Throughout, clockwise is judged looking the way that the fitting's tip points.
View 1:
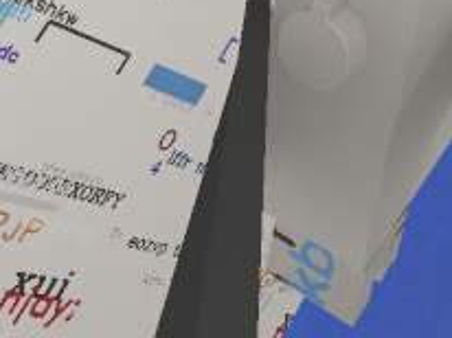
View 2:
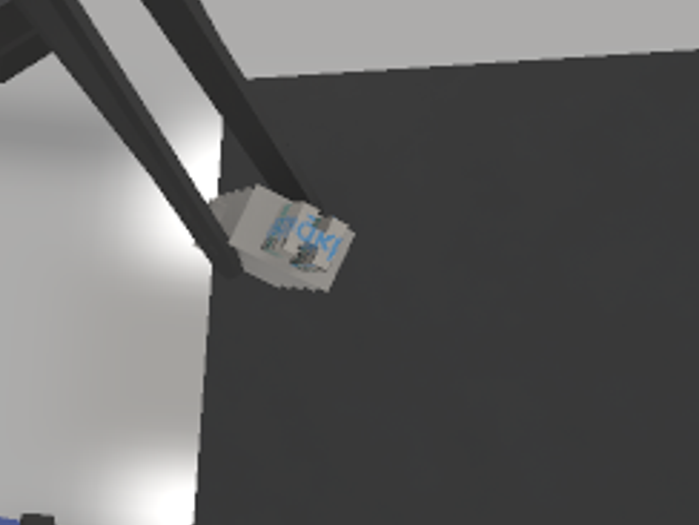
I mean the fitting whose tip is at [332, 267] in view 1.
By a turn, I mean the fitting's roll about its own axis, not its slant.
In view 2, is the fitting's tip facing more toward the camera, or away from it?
Toward

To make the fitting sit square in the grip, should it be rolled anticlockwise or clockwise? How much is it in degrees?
32 deg anticlockwise

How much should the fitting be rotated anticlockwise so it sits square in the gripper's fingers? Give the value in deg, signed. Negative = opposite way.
+32
